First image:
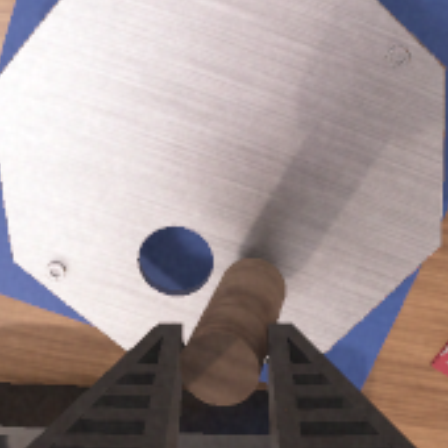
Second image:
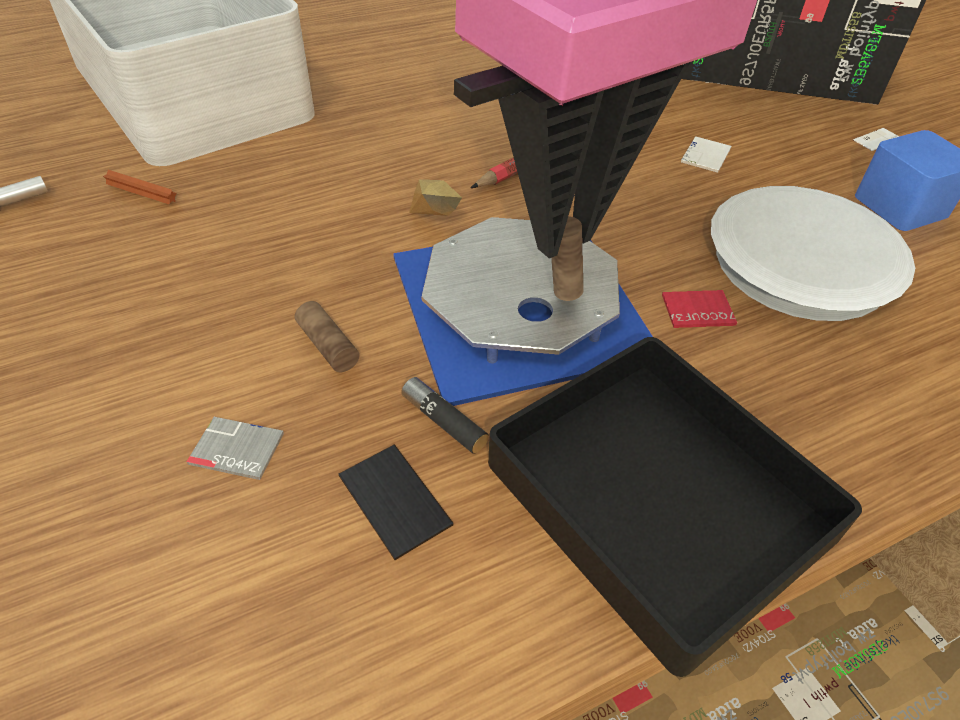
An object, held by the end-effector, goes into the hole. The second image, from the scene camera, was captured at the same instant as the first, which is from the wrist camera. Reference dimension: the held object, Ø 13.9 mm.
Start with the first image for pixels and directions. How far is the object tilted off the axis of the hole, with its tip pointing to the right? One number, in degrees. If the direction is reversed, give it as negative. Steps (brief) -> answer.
Tip at (253, 289)
30 mm back along its center line: (227, 350)
If it were straight, that would be at (250, 361)
The difference has a component of 24.8 px to the left
At about 5.65 px/mm, that's 24.8 / 5.65 = 4.4 mm
Its rear end leans asin(4.4 / 30) = 8° that way, so its tip points to the right
Answer: 8
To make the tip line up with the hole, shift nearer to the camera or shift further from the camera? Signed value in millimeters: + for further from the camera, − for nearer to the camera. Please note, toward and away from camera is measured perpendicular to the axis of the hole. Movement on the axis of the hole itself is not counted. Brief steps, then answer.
The first image: tip at (253, 289), hole at (175, 261)
The second image: tip at (568, 290), hole at (535, 309)
Let g be the gap along the axis, d the offset away from the first image's camera, and s the offset to the right in the first image
s ≈ 17.0 mm
In the first image it looks 1.7 mm out along the axis: 0.41 g + 0.91 d - 0.1 s = 1.7
In the second image it looks 10.4 mm out along the axis: 0.73 g - 0.55 d + 0.4 s = 10.4
Solving: g = 5.8 mm, d = 1.1 mm
Answer: -1.1
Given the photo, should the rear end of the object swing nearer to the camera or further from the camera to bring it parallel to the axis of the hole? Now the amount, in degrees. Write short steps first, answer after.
If it were straight, the object would be seen about 25° from end-on
It's seen about 23° from end-on
Its rear end leans 25 - 23 = 2° nearer to the camera, so its tip points further from the camera
Answer: 2 degrees further
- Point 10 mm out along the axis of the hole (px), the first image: (170, 281)
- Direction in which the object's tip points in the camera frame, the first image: [0.17, -0.33, 0.93]
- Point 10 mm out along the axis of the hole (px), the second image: (537, 293)
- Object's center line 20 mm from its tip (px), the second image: (567, 258)
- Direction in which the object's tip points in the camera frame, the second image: [0.13, 0.65, 0.75]
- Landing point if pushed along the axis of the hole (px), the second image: (567, 299)
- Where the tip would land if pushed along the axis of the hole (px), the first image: (253, 277)
